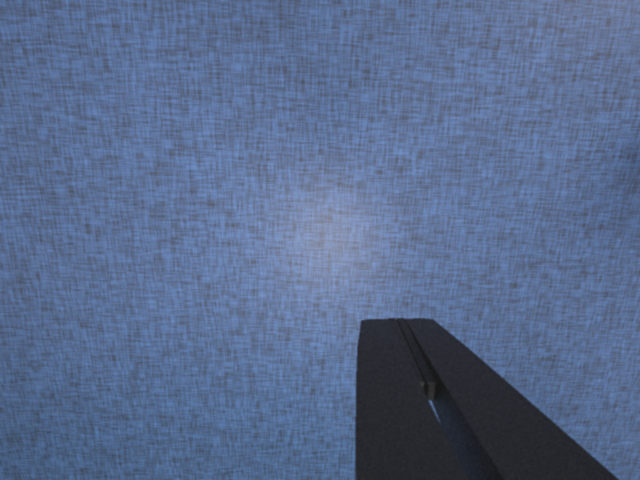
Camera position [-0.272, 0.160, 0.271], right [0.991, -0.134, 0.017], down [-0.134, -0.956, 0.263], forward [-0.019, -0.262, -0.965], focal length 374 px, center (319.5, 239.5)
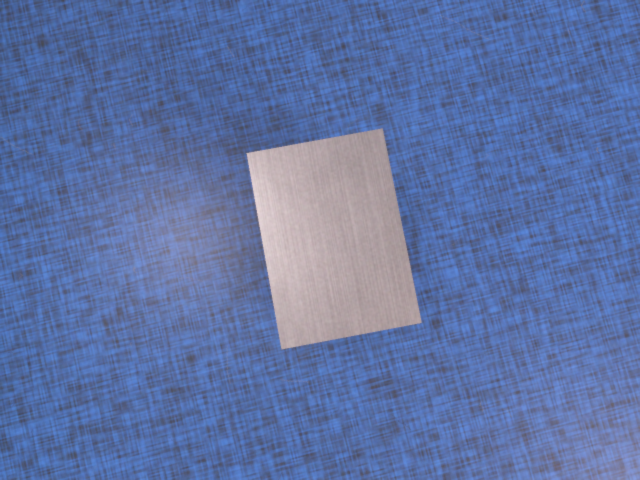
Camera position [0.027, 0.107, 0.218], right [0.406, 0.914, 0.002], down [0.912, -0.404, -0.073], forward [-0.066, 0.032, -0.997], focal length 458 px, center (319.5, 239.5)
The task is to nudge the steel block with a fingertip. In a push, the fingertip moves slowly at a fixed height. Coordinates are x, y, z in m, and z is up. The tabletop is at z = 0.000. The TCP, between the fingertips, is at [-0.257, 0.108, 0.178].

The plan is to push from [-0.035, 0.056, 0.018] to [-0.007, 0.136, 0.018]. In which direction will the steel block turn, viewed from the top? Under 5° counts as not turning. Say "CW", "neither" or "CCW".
CW
